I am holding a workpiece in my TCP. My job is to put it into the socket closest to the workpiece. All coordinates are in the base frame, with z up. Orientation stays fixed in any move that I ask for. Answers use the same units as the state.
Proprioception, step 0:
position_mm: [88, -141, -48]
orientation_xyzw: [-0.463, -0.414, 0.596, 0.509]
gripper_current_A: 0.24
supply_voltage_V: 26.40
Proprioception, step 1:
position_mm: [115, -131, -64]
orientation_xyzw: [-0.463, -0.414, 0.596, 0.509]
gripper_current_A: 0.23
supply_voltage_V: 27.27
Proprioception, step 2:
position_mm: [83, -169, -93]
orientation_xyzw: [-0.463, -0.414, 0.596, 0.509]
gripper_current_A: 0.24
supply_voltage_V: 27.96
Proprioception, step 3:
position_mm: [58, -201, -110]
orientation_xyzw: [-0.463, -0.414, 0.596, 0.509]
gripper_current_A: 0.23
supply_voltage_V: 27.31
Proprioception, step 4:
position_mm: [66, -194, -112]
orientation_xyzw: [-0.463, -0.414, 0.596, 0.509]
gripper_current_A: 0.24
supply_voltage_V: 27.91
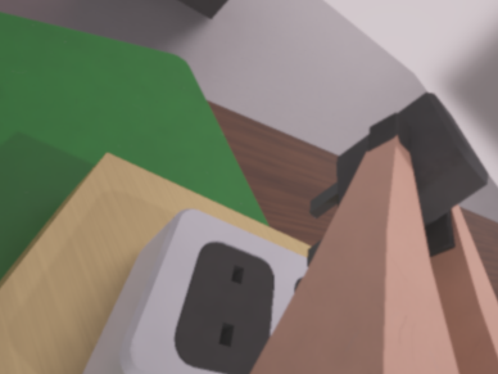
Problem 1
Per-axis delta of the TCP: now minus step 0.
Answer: [-22, -53, -64]
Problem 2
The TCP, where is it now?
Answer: [66, -194, -112]
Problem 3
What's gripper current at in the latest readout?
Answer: 0.24 A
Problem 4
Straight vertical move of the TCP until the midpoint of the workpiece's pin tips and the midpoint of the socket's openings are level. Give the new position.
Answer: [66, -194, -154]
